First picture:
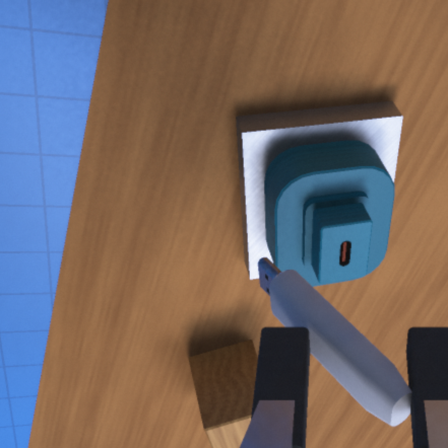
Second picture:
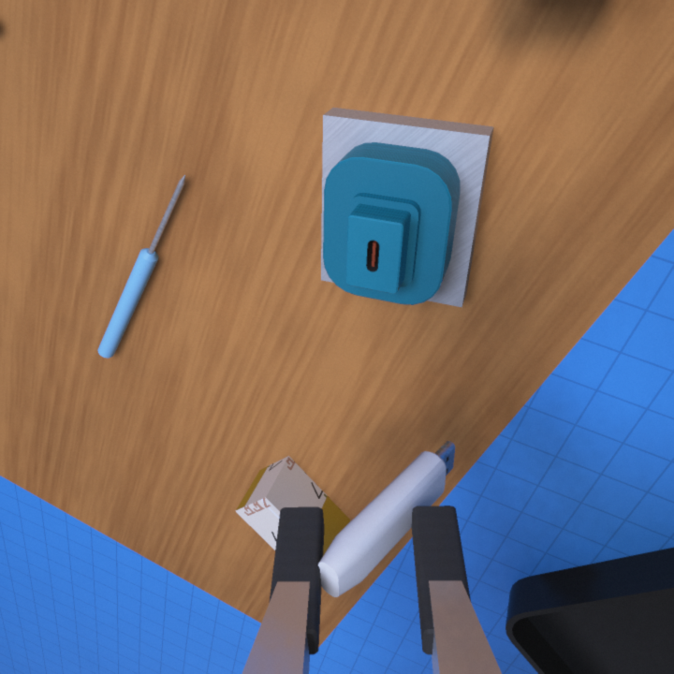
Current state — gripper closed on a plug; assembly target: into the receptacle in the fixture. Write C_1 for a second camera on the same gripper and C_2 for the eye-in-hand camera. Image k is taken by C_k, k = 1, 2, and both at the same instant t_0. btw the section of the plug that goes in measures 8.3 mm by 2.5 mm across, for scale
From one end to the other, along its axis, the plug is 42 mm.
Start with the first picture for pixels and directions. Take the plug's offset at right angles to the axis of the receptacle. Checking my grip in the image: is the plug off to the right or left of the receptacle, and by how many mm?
Left, 19.0 mm

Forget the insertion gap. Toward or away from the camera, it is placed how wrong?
Too much toward the camera

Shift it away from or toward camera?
Away

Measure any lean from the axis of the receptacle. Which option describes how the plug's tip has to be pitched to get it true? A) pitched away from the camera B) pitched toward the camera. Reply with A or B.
A

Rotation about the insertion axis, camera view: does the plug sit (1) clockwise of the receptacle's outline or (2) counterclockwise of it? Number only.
2

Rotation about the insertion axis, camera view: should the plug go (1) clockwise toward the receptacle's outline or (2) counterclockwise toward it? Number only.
1

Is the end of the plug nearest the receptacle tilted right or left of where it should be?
left

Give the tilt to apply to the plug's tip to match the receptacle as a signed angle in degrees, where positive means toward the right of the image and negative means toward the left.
+20°
